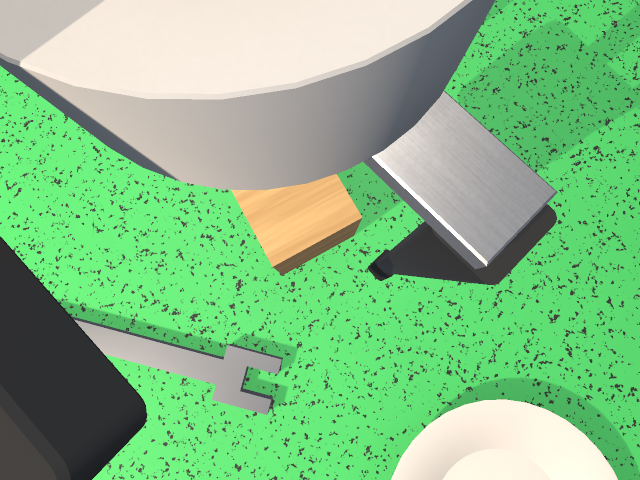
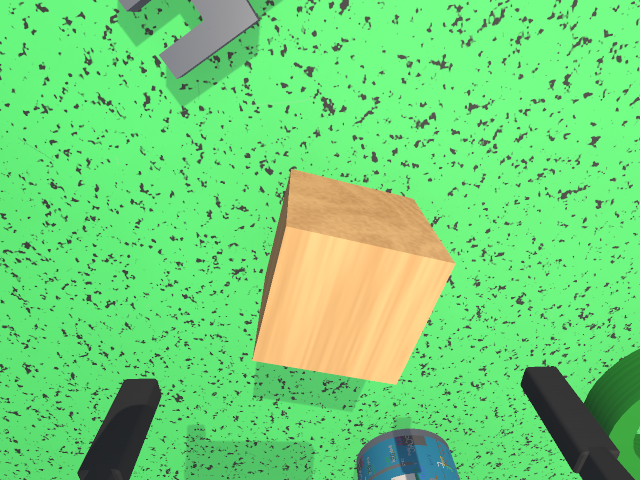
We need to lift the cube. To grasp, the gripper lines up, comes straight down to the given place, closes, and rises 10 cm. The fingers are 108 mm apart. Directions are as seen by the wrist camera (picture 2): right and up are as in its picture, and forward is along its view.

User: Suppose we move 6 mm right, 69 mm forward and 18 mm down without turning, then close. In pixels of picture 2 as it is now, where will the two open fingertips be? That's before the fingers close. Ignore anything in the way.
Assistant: (232, 370) and (461, 363)

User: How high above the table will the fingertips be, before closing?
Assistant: 36 mm

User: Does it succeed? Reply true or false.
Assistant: false

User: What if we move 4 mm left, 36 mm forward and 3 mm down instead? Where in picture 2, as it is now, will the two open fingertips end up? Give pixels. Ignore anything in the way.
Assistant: (188, 360) and (465, 352)

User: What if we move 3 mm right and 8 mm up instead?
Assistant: (171, 358) and (532, 348)

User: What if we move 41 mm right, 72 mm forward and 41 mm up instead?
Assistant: (307, 244) and (531, 240)

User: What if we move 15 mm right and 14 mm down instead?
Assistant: (212, 435) and (572, 422)

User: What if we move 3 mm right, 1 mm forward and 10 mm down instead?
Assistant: (172, 419) and (530, 406)

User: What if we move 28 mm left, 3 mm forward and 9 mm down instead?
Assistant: (72, 413) and (428, 401)

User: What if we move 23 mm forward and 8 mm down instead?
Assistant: (185, 385) and (490, 375)

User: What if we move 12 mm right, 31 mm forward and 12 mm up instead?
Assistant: (226, 324) and (512, 317)
